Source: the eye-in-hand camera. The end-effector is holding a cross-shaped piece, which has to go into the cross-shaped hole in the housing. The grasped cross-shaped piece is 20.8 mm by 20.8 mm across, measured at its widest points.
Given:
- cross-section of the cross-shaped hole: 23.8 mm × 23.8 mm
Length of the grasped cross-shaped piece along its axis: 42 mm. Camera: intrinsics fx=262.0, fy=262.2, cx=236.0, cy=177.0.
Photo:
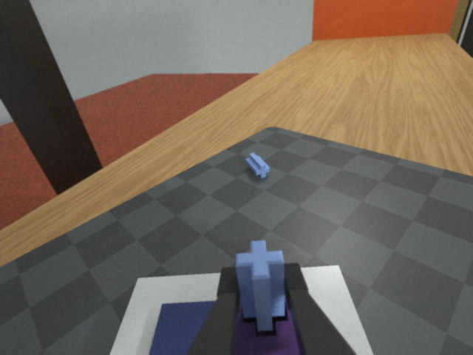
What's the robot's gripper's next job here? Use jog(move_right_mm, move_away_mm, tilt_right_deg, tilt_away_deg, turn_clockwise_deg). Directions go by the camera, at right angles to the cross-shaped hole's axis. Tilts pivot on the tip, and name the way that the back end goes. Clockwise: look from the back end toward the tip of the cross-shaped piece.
jog(0.2, 0.0, 0, 0, 0)
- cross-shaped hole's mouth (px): [264, 312]
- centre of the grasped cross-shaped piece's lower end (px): [263, 311]
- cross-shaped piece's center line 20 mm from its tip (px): [261, 287]
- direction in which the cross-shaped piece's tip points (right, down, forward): [0.10, 0.84, 0.54]
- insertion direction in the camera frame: [0.10, 0.84, 0.54]
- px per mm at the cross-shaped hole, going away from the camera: 1.8
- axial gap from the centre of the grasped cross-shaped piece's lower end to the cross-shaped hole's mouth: 1.0 mm
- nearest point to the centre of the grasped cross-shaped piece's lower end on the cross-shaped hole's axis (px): [264, 310]
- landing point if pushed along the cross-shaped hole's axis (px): [263, 312]
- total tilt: 0°
